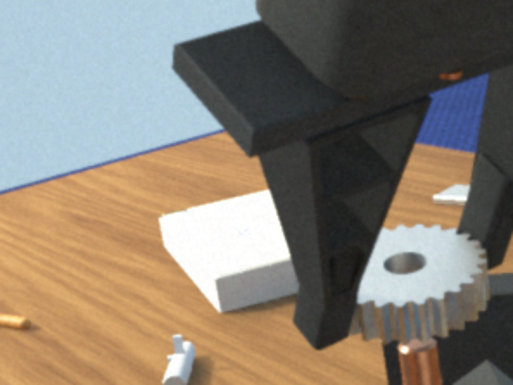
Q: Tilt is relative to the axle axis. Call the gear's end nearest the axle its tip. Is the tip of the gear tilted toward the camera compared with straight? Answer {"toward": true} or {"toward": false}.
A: {"toward": false}
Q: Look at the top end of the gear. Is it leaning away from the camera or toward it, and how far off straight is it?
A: Toward the camera, 10.6 degrees
